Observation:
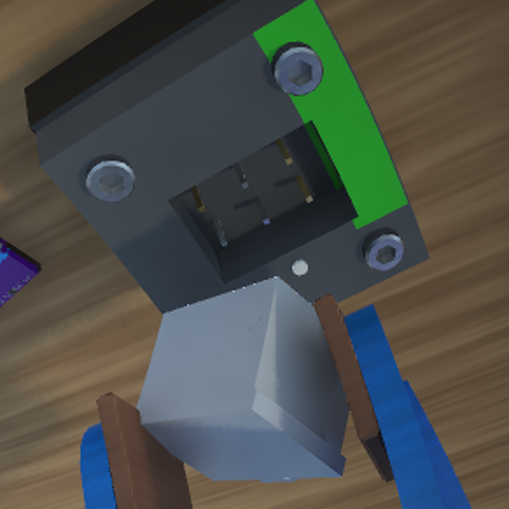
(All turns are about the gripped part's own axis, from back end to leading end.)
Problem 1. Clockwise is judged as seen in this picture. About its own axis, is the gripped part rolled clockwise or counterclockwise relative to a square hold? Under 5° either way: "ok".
counterclockwise

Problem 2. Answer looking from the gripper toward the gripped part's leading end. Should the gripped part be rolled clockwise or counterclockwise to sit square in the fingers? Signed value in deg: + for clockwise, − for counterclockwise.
22

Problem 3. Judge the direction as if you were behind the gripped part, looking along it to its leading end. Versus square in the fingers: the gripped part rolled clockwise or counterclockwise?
counterclockwise

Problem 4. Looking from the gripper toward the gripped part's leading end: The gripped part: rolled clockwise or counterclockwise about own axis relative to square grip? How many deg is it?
counterclockwise, 22°
